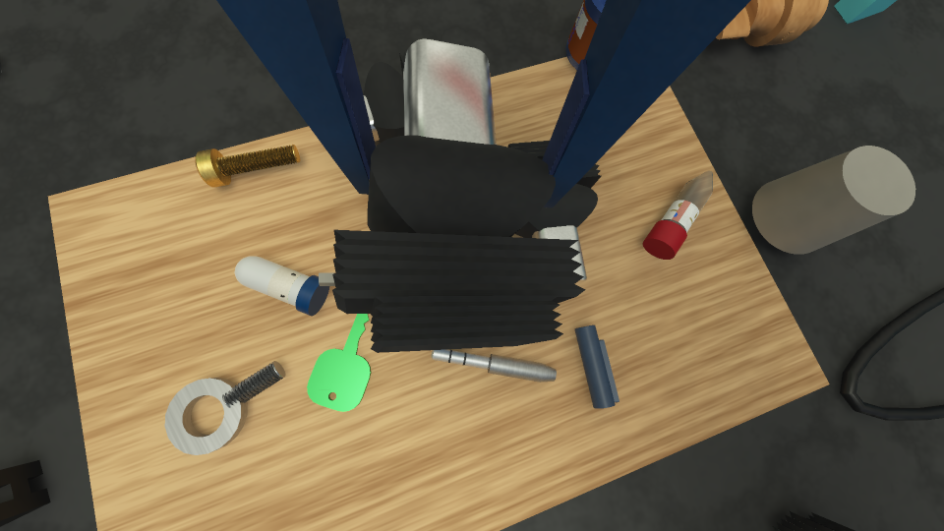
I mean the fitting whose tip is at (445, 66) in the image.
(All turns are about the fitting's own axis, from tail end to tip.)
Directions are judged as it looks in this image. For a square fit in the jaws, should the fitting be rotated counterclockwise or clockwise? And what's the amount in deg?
13° counterclockwise
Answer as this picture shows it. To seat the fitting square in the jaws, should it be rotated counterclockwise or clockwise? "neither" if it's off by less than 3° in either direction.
counterclockwise
